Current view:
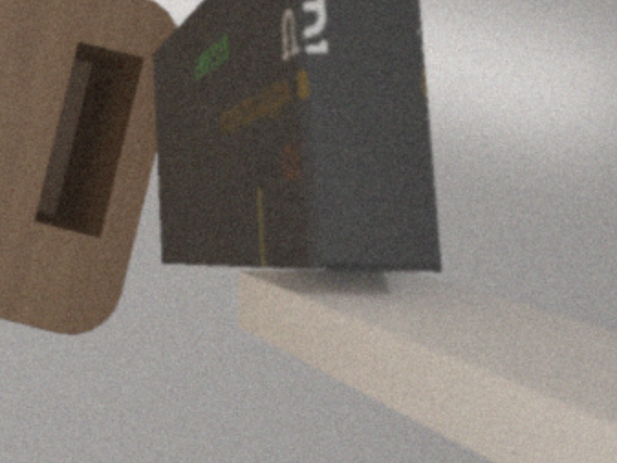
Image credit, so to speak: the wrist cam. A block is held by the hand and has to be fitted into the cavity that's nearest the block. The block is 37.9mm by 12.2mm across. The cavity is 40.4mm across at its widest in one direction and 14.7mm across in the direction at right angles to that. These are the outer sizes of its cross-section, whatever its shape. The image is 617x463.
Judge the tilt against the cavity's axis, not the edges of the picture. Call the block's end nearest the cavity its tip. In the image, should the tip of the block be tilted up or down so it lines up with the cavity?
up
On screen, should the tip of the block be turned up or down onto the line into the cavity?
up
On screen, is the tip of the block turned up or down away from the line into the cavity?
down
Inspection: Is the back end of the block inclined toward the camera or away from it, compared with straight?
The back end is inclined 9° toward the camera.
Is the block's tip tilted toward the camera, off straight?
No.
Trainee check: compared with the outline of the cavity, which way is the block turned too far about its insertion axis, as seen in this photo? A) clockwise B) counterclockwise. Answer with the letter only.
B
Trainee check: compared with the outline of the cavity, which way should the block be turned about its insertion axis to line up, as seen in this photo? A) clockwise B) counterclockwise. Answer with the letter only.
A
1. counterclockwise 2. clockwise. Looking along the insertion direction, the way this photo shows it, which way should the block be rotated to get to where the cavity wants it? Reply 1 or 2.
2
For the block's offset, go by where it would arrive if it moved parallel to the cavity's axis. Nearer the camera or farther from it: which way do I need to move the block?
Nearer the camera.
